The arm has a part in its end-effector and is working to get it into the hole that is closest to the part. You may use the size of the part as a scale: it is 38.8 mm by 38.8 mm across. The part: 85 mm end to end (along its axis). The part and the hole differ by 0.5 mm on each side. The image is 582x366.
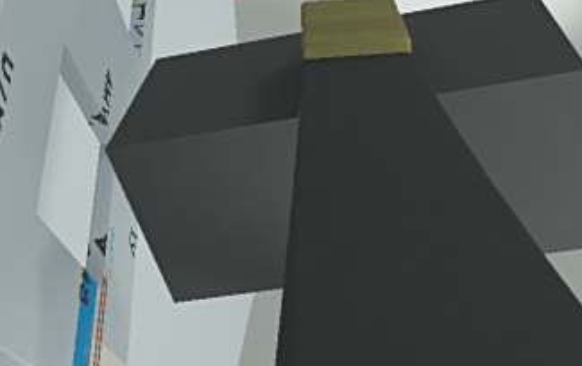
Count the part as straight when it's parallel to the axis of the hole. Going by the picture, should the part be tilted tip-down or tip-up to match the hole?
tip-up

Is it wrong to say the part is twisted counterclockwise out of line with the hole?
Yes

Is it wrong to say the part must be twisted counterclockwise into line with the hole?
No

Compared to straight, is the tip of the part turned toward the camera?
No

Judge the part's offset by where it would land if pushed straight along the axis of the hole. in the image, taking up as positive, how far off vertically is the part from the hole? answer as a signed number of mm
-2.2 mm

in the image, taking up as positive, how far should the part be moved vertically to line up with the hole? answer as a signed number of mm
+2.2 mm

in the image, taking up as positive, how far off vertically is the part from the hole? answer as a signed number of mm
-2.2 mm
